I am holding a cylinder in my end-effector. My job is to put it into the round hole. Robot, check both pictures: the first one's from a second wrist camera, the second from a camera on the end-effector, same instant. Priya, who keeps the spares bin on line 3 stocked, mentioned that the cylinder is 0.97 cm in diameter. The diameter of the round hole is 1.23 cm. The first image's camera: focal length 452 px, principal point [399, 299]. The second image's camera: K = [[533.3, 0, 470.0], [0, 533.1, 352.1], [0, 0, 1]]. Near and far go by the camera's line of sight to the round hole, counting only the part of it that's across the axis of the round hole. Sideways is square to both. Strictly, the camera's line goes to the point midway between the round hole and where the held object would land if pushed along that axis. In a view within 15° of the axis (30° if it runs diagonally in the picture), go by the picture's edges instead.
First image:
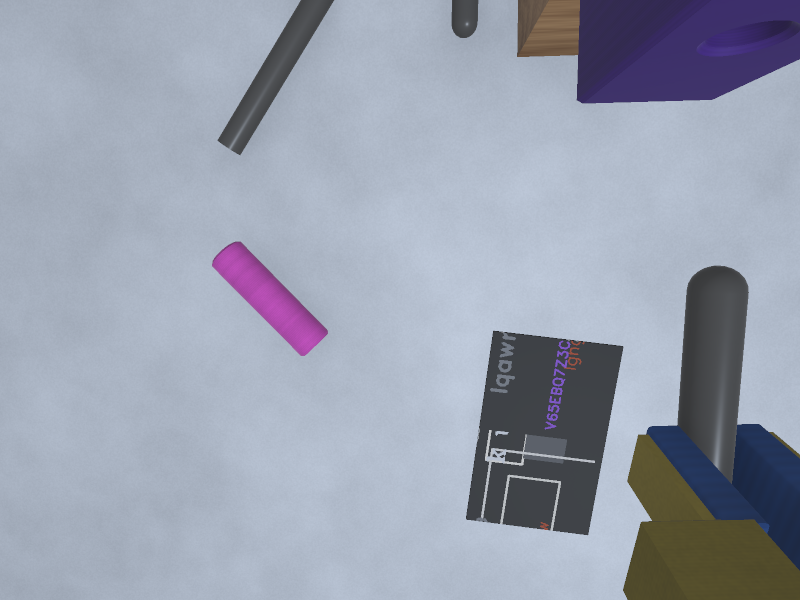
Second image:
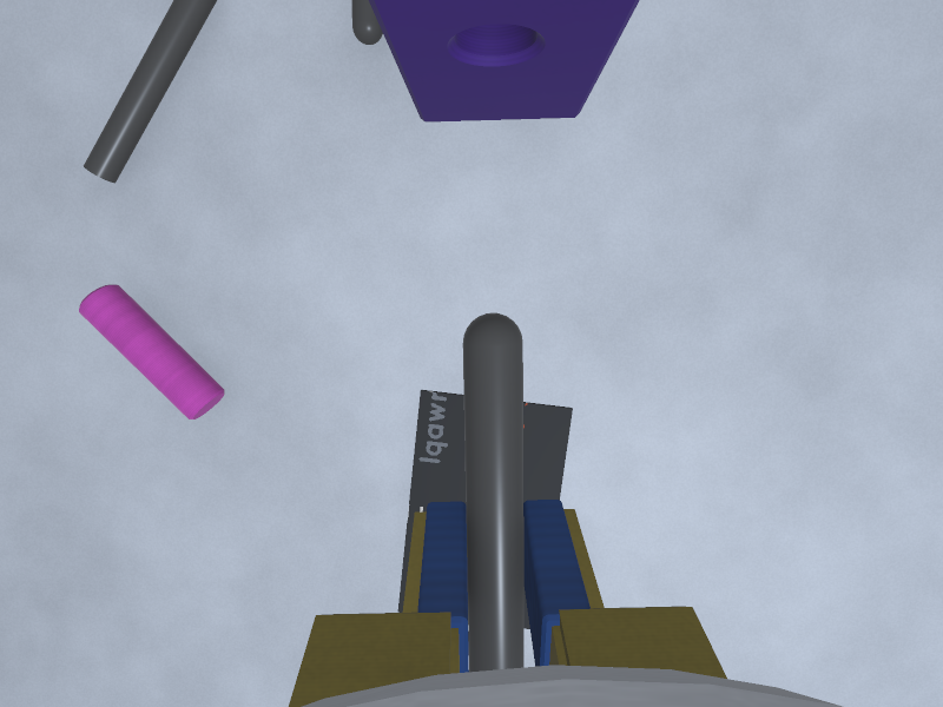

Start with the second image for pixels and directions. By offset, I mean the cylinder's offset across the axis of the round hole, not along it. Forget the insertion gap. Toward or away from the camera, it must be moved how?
Toward the camera

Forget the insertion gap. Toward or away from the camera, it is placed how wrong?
Too far away from the camera

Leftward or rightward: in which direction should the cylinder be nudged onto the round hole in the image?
Rightward

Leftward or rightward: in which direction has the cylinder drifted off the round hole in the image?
Leftward

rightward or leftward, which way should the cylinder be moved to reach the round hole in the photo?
rightward
